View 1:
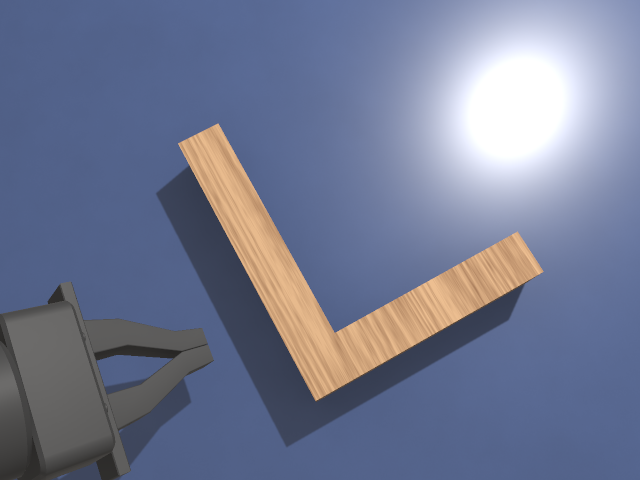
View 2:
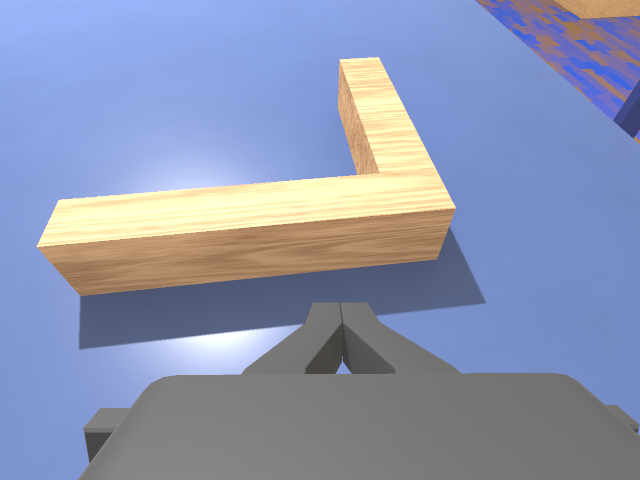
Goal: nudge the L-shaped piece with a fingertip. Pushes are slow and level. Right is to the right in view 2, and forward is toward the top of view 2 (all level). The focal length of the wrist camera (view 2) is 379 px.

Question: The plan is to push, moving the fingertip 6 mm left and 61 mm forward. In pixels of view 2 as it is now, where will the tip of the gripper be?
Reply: (320, 199)

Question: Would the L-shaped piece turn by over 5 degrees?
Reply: No.

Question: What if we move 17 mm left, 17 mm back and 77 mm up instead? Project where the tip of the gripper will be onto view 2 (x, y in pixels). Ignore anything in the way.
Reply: (256, 182)

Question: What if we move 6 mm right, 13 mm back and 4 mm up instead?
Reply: (360, 351)

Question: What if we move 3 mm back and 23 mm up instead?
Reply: (343, 291)
